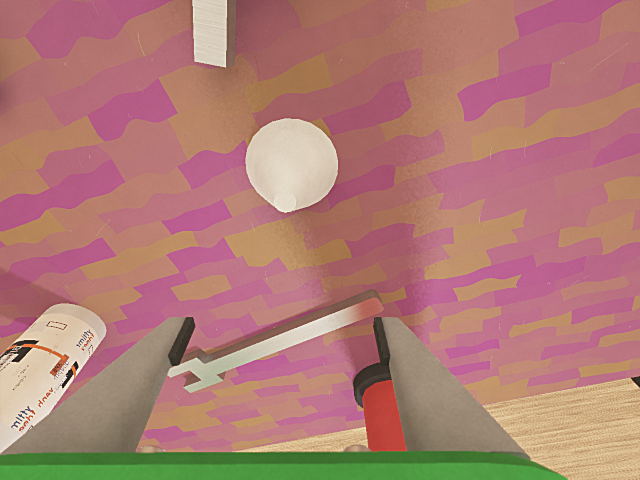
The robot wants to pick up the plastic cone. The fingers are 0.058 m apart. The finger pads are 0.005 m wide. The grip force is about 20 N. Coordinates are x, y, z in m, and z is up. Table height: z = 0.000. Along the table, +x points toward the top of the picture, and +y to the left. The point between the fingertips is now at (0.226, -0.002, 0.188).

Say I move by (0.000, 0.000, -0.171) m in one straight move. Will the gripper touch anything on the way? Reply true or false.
true

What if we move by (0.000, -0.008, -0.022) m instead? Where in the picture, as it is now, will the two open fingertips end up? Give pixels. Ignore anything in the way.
(235, 277) and (386, 278)

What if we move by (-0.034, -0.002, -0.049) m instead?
(243, 296) and (357, 297)

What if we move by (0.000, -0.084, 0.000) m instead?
(454, 319) and (630, 319)

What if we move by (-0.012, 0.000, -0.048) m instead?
(233, 262) and (355, 263)
